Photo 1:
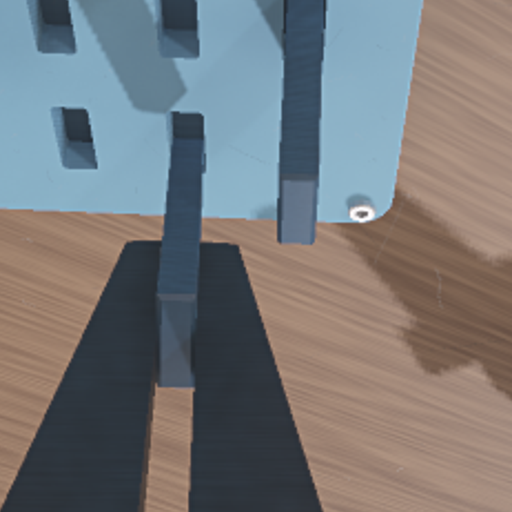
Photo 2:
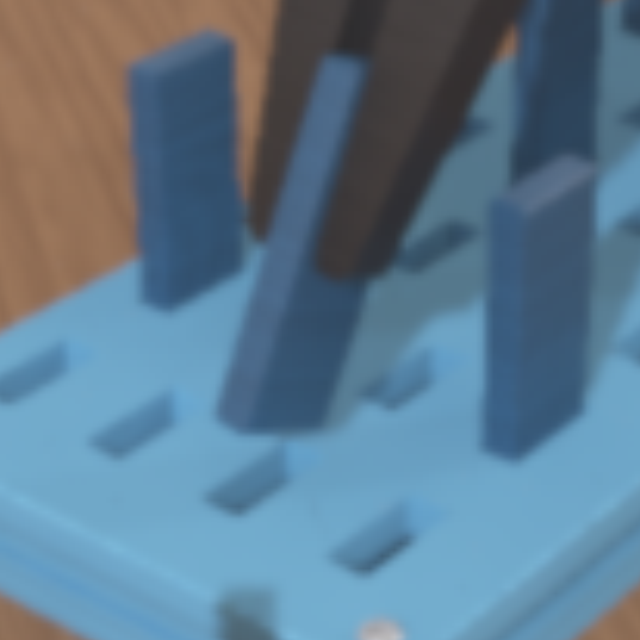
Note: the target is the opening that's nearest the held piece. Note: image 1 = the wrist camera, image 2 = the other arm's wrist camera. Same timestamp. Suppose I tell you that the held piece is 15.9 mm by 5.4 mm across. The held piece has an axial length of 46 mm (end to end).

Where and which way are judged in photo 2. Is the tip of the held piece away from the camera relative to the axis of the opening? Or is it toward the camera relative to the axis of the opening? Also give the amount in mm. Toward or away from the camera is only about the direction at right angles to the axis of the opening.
0 mm
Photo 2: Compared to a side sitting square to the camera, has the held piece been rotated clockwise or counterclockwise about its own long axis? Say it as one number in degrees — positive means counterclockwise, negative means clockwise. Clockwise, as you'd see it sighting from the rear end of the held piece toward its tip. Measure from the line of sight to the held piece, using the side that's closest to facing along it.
-35.8
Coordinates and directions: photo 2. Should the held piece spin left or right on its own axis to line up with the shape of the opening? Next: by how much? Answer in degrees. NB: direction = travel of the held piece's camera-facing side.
2.3° right
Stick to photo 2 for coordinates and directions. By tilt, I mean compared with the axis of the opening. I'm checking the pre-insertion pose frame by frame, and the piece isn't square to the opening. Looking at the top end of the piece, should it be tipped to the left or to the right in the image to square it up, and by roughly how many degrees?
To the left, about 18.5°
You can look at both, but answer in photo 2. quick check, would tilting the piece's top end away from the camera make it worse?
yes
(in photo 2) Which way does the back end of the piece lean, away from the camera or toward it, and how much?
Away from the camera, 15.4 degrees.
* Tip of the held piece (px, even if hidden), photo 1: (187, 178)
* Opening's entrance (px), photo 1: (186, 143)
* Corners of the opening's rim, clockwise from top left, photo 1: (164, 111), (203, 112), (206, 174), (170, 172)
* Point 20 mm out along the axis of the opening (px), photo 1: (175, 238)
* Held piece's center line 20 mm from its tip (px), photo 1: (182, 241)
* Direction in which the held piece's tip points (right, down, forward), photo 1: [-0.02, -0.48, 0.87]
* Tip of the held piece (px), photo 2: (268, 426)
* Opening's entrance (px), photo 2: (263, 476)
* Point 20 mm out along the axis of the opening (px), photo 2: (259, 338)
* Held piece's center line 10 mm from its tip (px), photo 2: (292, 351)
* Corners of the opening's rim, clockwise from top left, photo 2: (198, 498), (288, 438), (327, 456), (238, 517)
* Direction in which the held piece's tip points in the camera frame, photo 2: [-0.32, 0.90, 0.29]
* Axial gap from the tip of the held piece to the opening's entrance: 8 mm
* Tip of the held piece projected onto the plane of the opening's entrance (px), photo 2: (269, 478)
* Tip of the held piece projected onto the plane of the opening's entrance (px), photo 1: (191, 143)
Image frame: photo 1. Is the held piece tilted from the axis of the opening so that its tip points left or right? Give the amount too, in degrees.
1.2° left
